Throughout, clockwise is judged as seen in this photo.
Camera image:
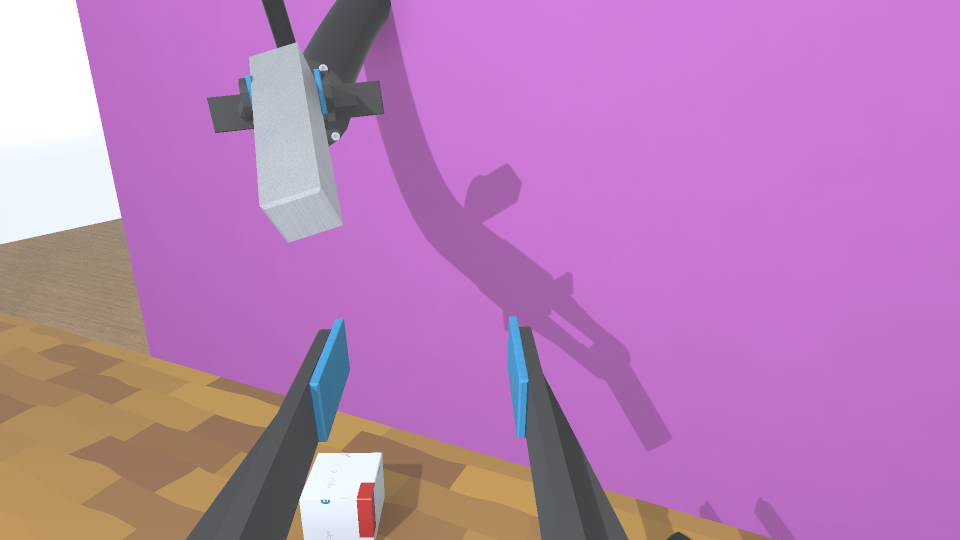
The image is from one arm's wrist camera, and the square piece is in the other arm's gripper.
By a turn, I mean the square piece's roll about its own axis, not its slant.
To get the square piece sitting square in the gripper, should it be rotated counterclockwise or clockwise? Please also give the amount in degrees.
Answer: 13° clockwise
